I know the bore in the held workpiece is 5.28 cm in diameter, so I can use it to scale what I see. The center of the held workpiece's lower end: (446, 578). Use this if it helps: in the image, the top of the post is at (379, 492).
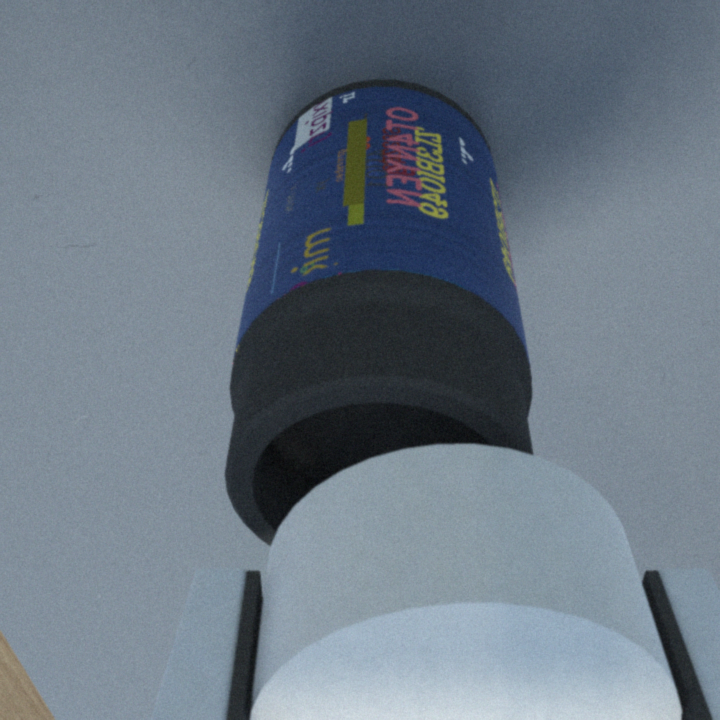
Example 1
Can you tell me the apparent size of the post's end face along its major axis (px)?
300

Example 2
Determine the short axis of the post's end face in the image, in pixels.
192

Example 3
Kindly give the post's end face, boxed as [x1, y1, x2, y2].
[230, 385, 530, 578]

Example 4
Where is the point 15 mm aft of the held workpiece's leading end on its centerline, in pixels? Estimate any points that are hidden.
(454, 659)

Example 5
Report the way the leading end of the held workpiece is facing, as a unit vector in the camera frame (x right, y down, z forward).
[0.00, -0.59, 0.81]

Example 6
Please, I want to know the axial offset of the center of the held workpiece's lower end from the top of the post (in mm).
12.3

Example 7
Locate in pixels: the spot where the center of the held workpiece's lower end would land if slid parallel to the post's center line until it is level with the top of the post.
(442, 516)

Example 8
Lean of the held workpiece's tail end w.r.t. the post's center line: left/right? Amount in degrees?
1° right

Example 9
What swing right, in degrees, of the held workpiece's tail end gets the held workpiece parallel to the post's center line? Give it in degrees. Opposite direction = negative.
-1

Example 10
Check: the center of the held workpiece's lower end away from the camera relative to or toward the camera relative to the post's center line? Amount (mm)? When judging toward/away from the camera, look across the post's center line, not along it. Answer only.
6.4 mm away

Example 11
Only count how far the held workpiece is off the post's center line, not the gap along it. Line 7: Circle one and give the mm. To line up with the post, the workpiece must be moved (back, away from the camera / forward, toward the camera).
Forward, toward the camera, 6.4 mm

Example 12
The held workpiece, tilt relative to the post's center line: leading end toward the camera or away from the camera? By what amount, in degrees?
6° away

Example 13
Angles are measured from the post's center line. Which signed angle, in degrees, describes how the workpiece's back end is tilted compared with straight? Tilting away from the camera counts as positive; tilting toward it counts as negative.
-6°

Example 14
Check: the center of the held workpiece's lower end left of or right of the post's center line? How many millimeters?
10.4 mm right
